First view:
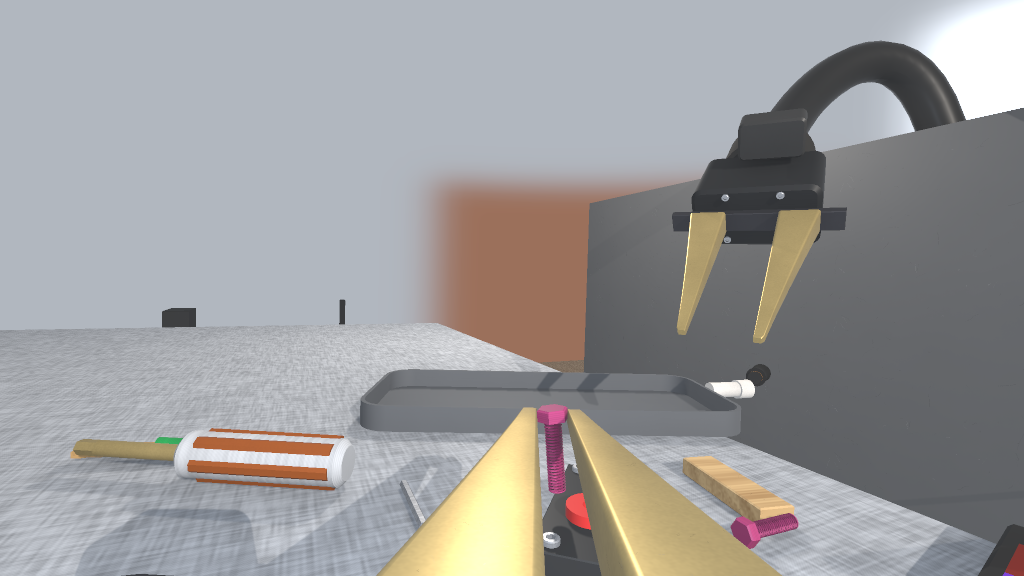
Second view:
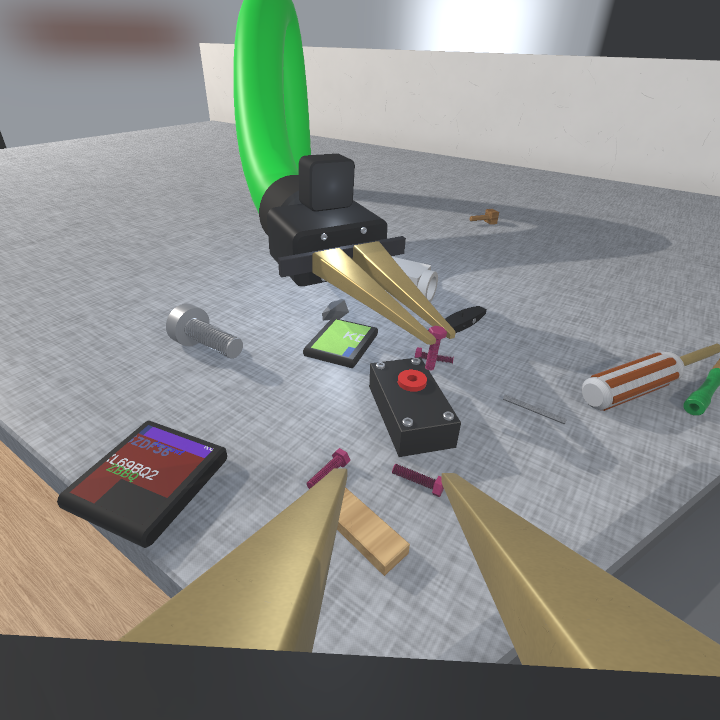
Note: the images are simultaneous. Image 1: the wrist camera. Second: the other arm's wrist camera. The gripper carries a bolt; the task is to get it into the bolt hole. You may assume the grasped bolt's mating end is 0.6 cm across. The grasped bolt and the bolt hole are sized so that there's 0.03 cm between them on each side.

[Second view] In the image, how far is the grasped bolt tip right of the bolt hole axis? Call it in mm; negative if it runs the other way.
9.7
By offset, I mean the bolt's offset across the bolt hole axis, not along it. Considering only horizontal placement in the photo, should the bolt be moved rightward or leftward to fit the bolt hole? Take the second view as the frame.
It should be moved leftward.
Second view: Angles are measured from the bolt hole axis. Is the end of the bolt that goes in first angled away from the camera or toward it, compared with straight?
toward
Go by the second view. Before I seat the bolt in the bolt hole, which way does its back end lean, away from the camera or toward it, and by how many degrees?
Away from the camera, by 3 degrees.
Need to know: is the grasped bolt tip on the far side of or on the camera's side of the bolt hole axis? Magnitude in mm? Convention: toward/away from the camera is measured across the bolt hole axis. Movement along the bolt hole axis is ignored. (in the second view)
6.9 mm to the far side
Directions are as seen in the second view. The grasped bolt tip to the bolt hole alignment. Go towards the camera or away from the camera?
towards
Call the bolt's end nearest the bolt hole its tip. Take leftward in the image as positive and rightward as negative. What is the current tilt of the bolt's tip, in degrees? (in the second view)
4°
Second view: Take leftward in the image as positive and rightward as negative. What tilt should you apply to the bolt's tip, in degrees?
-4°
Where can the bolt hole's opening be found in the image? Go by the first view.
[592, 505]
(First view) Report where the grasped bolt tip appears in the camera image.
[557, 489]
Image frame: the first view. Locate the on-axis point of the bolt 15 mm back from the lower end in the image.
[554, 445]
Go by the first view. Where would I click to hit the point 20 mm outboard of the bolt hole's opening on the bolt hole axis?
[594, 445]
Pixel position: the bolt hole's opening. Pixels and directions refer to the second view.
[412, 378]
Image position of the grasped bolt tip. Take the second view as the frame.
[429, 368]
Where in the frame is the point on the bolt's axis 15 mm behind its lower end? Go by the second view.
[434, 347]
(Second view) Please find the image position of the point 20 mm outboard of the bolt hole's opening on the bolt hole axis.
[415, 351]
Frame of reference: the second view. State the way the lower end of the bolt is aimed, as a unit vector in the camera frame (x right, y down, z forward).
[-0.11, 0.85, 0.52]
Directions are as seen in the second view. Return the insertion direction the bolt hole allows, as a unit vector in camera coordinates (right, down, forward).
[-0.02, 0.83, 0.56]
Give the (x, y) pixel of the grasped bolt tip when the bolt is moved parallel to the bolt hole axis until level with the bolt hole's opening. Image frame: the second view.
[428, 373]
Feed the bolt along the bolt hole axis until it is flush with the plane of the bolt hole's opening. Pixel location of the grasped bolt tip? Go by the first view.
[556, 502]
